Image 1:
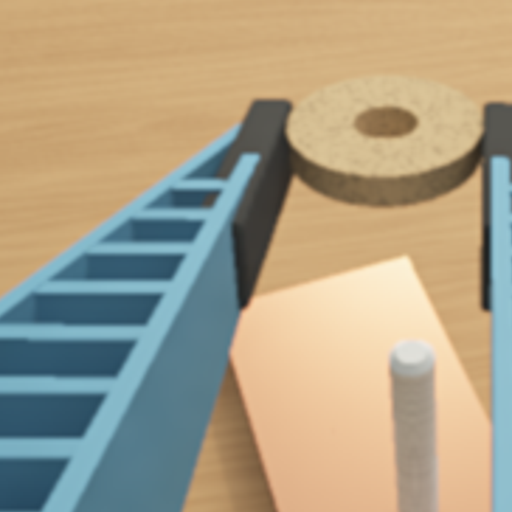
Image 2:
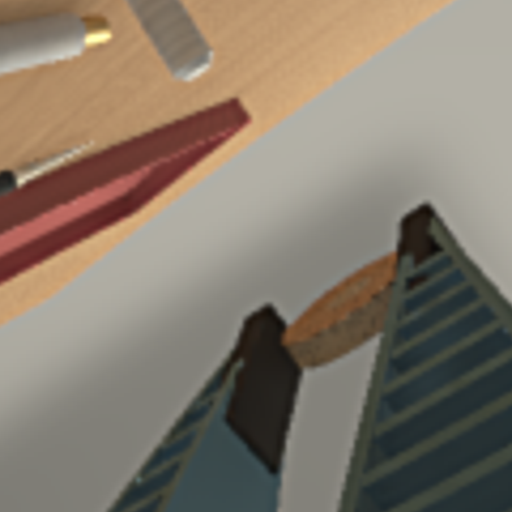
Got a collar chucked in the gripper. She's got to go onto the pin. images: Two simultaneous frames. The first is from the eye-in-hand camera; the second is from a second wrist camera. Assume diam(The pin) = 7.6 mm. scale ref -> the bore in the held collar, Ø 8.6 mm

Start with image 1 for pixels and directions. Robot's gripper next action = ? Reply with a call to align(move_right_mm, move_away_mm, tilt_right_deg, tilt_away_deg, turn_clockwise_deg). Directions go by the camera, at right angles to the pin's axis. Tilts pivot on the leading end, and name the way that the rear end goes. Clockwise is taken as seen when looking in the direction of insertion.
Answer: align(2.1, 2.7, -1, -7, 0)
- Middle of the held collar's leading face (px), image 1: (387, 154)
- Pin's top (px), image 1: (411, 351)
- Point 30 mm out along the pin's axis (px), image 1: (405, 210)
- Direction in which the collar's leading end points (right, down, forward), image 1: [-0.04, 0.85, 0.52]
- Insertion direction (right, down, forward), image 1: [-0.03, 0.79, 0.62]
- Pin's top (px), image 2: (198, 72)
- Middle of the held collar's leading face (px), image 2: (347, 293)
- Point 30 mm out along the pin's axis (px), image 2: (299, 229)
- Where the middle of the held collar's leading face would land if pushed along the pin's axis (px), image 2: (200, 65)
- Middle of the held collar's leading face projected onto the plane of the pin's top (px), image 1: (398, 366)
